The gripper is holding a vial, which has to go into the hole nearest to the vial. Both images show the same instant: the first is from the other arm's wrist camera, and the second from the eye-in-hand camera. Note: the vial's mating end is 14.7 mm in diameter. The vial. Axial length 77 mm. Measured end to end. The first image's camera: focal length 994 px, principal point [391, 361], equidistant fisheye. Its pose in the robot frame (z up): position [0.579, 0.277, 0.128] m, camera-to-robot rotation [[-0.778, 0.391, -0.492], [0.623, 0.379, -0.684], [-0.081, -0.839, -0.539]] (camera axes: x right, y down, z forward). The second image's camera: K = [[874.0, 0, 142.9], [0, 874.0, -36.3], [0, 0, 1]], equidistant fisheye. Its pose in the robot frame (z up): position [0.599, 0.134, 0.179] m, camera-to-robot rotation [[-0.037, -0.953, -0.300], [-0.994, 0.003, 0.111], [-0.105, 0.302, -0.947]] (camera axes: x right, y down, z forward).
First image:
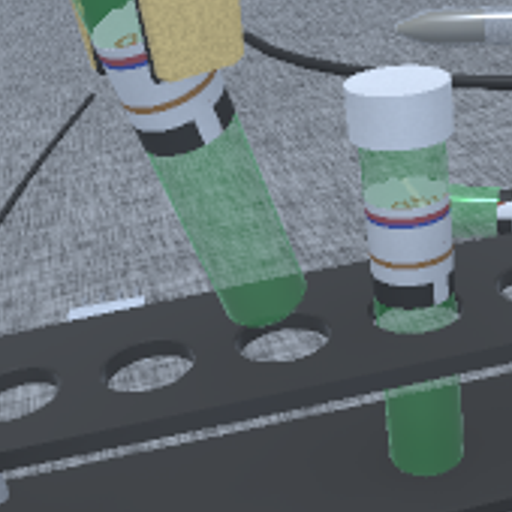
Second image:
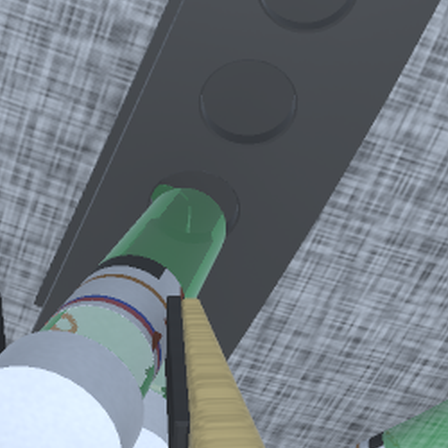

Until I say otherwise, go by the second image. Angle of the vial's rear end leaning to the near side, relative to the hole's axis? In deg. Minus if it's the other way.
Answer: 16
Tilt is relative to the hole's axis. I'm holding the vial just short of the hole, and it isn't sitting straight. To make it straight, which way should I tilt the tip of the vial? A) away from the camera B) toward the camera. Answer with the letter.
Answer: B
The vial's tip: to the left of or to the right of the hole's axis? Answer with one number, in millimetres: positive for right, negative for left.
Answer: -1.0
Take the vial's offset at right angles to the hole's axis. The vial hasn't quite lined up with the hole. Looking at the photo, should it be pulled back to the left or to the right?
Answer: It should be pulled back to the right.
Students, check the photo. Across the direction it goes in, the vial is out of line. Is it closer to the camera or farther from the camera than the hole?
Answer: Closer
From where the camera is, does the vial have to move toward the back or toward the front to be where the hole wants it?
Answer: back
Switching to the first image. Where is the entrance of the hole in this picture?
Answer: [282, 334]
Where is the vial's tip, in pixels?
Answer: [266, 298]
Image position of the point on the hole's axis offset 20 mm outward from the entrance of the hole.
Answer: [266, 234]
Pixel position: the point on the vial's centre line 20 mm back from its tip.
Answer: [227, 213]
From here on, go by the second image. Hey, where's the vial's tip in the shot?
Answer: [186, 225]
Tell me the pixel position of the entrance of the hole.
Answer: [193, 209]
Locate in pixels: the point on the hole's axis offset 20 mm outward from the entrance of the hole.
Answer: [187, 272]
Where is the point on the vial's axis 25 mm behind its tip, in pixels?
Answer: [155, 272]
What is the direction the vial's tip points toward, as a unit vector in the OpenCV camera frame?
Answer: [0.24, -0.01, 0.97]
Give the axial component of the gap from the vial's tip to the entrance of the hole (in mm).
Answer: 8.8
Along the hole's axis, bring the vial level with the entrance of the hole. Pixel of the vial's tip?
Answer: [189, 199]
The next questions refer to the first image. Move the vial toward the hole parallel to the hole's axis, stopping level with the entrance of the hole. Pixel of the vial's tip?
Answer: [273, 341]
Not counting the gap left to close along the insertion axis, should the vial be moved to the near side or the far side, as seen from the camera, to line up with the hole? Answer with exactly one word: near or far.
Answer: far
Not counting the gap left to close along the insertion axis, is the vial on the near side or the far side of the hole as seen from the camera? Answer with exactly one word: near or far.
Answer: near
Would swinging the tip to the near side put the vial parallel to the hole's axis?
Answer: Yes
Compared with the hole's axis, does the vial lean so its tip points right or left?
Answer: Right
